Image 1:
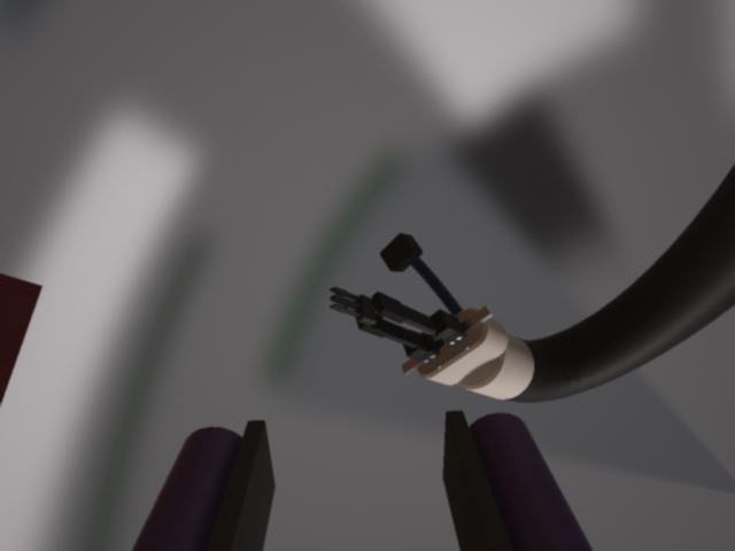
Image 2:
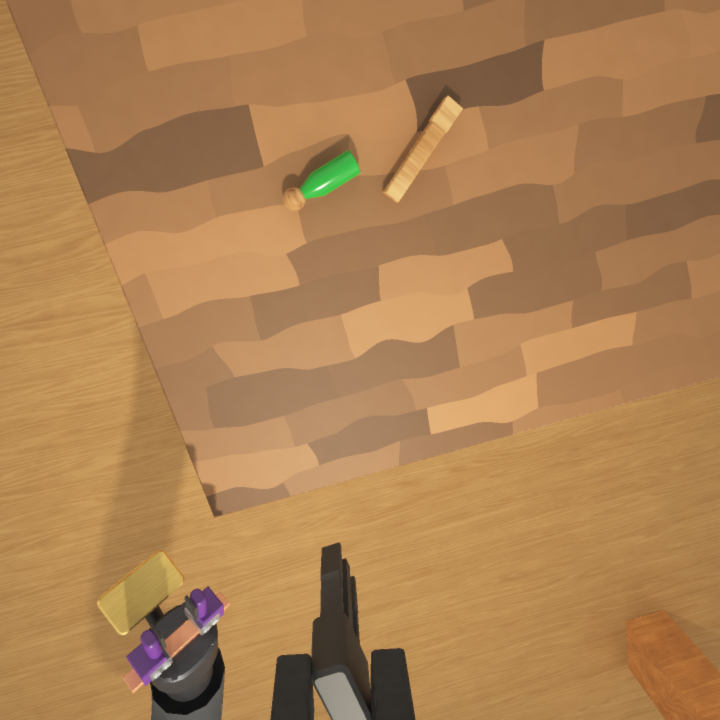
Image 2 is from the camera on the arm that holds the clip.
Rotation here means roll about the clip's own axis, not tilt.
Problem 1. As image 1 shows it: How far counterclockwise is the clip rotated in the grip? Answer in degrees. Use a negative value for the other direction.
-18
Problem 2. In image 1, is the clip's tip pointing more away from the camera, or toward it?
toward
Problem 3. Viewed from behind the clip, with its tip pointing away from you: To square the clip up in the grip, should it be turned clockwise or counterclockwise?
clockwise
